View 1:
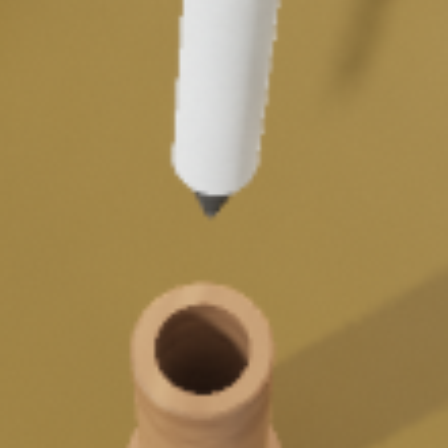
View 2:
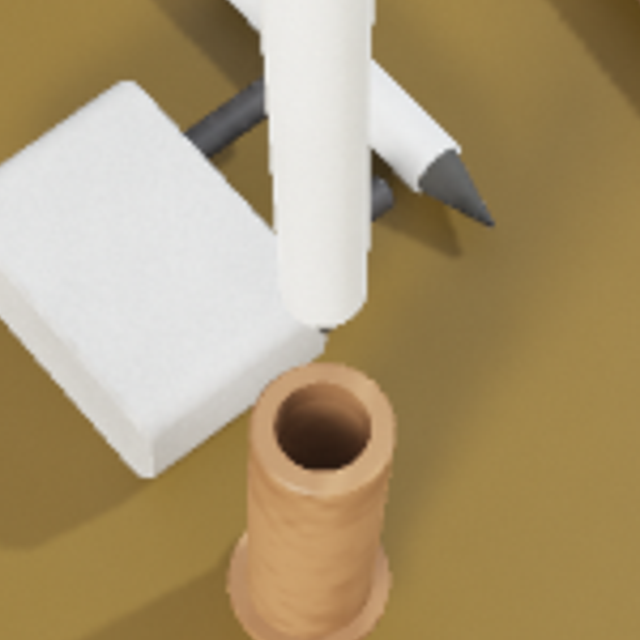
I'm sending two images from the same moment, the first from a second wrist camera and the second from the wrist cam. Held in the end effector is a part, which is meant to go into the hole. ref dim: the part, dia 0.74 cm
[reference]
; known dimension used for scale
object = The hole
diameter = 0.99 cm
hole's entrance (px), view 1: (202, 349)
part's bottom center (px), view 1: (210, 215)
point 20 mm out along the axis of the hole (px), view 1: (201, 276)
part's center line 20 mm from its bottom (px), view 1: (221, 97)
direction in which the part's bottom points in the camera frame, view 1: [-0.04, 0.39, 0.92]
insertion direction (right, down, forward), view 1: [0.01, 0.30, 0.96]
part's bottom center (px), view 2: (324, 330)
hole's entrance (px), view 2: (322, 427)
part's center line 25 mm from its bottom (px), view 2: (321, 213)
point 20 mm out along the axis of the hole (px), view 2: (330, 334)
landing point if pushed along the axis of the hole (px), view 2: (314, 456)
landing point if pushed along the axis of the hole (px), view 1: (210, 319)
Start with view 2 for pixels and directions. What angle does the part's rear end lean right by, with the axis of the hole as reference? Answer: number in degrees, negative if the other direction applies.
-2
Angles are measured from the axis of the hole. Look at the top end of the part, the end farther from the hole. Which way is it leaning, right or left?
Left
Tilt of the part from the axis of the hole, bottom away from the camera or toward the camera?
away
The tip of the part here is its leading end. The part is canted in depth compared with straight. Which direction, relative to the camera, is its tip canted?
Away from the camera
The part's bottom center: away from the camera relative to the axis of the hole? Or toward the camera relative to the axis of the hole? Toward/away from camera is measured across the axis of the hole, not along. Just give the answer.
toward
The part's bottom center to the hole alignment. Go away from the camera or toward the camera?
away
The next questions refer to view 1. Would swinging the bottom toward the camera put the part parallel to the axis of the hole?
no
